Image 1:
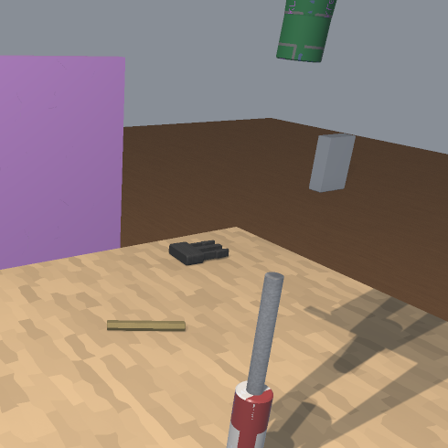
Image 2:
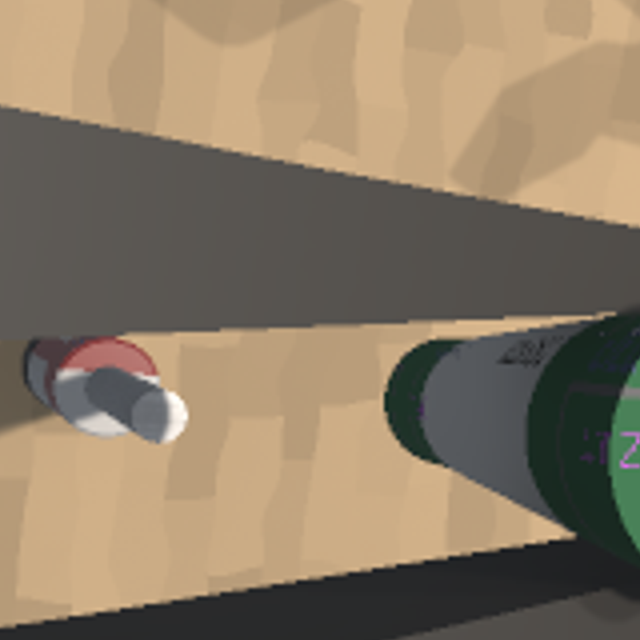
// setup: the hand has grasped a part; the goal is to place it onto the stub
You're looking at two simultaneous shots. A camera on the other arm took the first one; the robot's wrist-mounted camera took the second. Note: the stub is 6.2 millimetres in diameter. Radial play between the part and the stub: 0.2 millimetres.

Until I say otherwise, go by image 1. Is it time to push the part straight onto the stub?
Not yet. Swing the part's back end 3° left, pivoting on its leading end. Shift the part 3.5 mm right and 15.7 mm farther from the camera. Then slide it straight on.
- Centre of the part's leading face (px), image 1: (298, 60)
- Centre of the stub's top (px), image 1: (274, 275)
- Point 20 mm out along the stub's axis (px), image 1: (284, 217)
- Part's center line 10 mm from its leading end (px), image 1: (307, 15)
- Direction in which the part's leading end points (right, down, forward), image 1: [-0.09, 0.88, 0.47]
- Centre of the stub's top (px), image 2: (159, 416)
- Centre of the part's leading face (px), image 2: (446, 400)
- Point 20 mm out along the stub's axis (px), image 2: (188, 432)
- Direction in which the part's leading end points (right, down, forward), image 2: [-0.43, 0.00, 0.90]
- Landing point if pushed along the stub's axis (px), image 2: (287, 358)
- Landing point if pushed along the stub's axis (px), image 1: (260, 293)
